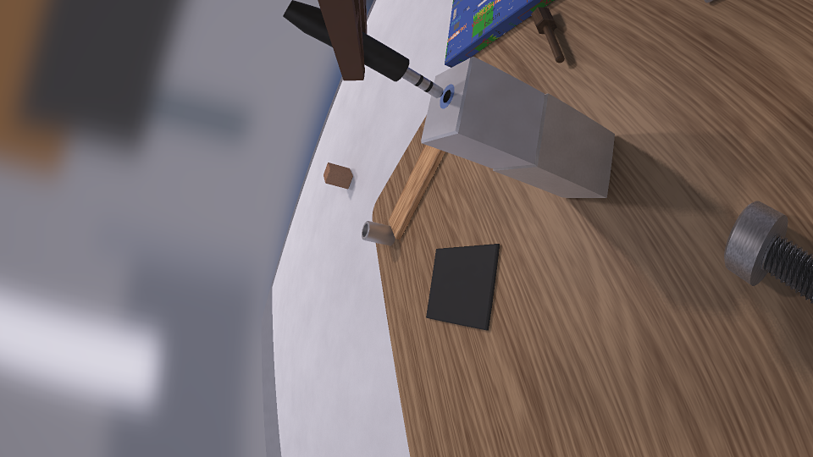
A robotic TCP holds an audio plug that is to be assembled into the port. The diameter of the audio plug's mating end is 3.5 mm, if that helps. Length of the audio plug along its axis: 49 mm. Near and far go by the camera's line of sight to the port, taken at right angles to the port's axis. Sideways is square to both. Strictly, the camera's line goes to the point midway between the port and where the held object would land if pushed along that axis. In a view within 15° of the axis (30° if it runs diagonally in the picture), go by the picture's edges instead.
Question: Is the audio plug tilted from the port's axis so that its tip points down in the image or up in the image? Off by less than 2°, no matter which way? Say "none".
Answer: Down
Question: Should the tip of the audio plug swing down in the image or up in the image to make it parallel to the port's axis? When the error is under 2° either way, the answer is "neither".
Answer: Up
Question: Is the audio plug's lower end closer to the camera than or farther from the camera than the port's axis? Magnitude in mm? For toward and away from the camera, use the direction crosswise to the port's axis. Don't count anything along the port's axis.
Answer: Farther, 1.4 mm
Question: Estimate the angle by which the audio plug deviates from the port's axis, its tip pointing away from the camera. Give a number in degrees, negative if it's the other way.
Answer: 2.0
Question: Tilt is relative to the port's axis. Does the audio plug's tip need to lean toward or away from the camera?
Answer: It needs to lean toward the camera.
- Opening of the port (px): (447, 96)
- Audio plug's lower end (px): (440, 94)
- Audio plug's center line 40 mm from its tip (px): (318, 24)
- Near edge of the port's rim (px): (449, 97)
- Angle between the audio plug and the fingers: 53.5°
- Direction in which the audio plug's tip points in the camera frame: [0.80, 0.33, 0.50]
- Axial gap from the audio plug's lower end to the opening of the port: 1.5 mm
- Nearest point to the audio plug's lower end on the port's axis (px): (442, 94)
